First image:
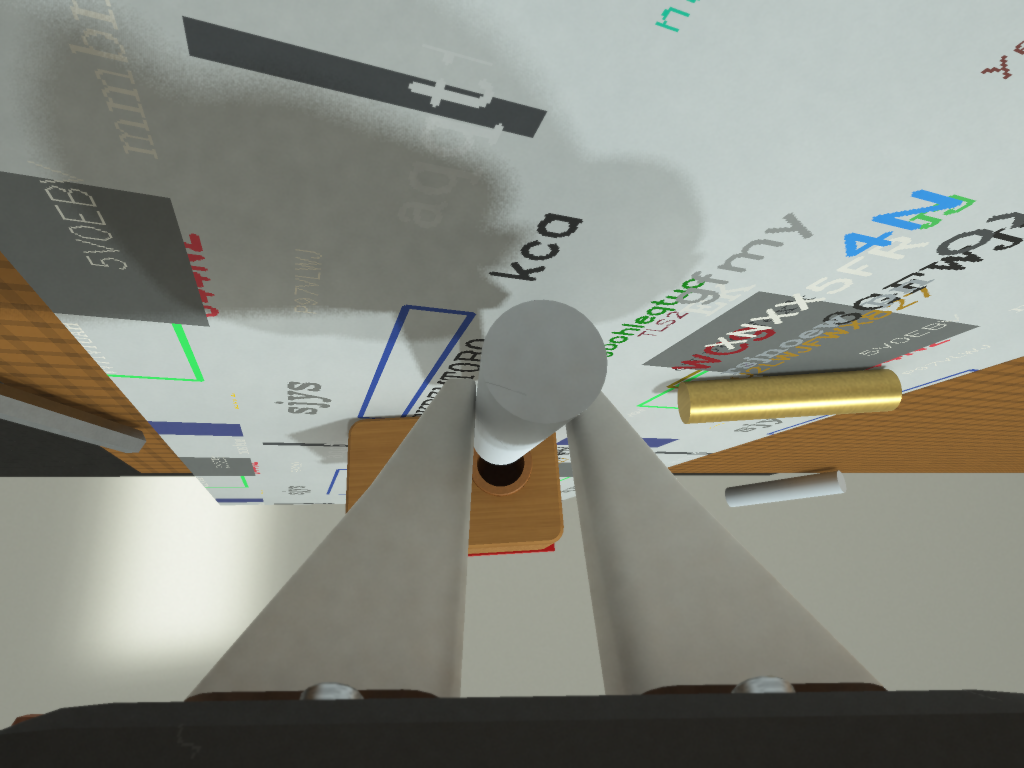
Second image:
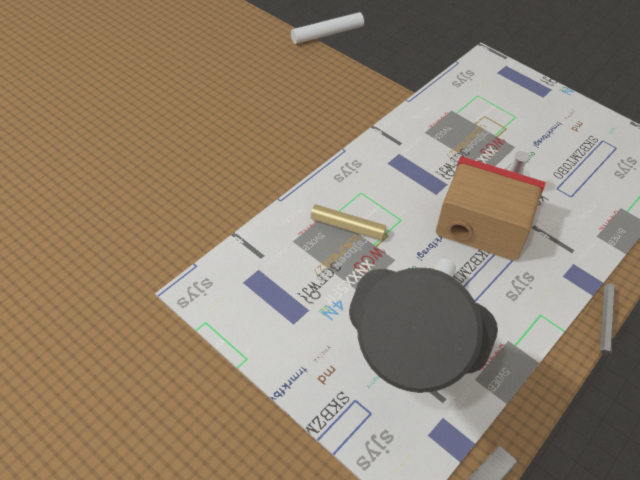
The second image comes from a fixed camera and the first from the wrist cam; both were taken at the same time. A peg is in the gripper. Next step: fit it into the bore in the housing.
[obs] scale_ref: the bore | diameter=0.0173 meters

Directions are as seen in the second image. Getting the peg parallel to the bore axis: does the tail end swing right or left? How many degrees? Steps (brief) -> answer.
Tip at (446,266)
10 mm back along its center line: (442,273)
If it were straight, that would be at (443,274)
The difference has a component of 0.8 px left
At about 1.19 px/mm, that's 0.8 / 1.19 = 0.7 mm
Its tail end leans asin(0.7 / 10) = 4° that way, so its tip points right
Final answer: 4° right
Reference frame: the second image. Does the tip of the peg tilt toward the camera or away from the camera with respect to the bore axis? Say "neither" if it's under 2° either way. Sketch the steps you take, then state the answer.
Tip at (446,266)
10 mm back along its center line: (442,273)
If it were straight, that would be at (443,274)
The difference has a component of 0.9 px toward the camera
At about 0.7 px/mm, that's 0.9 / 0.7 = 1.3 mm
Its tail end leans asin(1.3 / 10) = 7° that way, so its tip points away from the camera
Final answer: Away
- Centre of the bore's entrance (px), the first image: (500,462)
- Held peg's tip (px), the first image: (500,435)
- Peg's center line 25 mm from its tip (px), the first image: (507,424)
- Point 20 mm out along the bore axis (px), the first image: (500,451)
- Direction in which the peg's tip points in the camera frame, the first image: [-0.09, 0.20, 0.98]
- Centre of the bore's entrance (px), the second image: (459,231)
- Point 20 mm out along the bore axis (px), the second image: (453,247)
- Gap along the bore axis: 42.3 mm
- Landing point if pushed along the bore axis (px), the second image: (459,231)
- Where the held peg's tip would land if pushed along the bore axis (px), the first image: (500,462)
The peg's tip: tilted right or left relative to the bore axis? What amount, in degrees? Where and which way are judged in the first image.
4° left
